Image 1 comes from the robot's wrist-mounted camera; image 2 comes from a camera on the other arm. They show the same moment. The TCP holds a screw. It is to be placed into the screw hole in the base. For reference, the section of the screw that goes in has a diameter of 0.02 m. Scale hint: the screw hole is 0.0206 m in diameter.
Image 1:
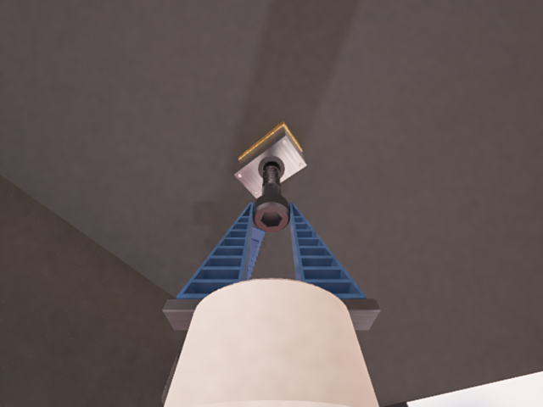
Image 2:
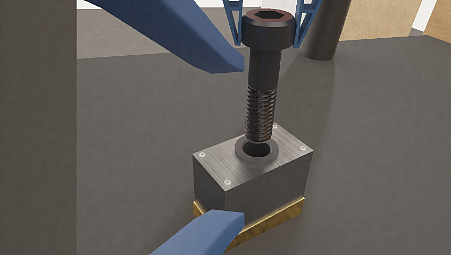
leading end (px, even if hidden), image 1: (271, 173)
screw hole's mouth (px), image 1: (271, 169)
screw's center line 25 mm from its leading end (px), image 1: (271, 183)
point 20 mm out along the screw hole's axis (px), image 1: (271, 176)
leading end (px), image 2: (257, 136)
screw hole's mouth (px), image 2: (256, 147)
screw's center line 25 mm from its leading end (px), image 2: (260, 106)
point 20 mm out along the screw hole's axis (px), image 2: (258, 125)
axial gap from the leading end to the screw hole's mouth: 10.2 mm
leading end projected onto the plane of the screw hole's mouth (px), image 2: (256, 147)
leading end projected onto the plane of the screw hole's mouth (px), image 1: (271, 169)
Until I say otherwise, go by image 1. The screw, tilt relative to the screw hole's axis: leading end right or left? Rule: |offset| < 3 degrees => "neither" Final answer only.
neither
